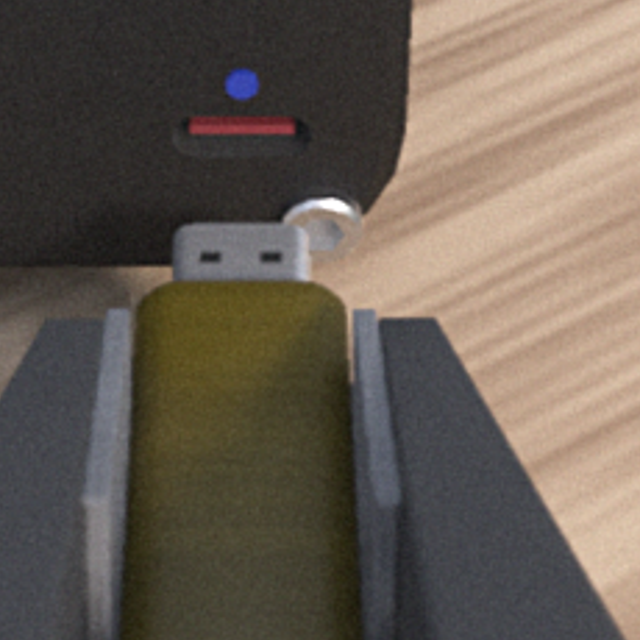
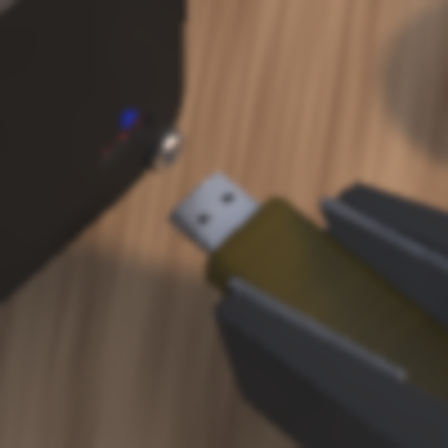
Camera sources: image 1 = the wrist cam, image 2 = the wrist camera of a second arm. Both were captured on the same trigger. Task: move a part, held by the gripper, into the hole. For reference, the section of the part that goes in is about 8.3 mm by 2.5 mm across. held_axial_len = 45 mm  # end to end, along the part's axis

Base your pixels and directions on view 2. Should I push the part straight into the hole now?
Yes. It's lined up and straight, so guide it straight in.
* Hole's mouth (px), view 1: (242, 137)
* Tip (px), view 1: (241, 237)
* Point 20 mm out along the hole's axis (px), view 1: (242, 347)
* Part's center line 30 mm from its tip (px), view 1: (241, 611)
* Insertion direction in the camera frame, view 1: [0.00, -0.59, 0.81]
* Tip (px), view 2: (192, 196)
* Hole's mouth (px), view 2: (126, 141)
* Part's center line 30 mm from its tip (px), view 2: (403, 367)
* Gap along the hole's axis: 9.8 mm
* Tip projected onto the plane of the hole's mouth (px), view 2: (126, 142)
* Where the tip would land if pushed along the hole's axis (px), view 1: (241, 140)
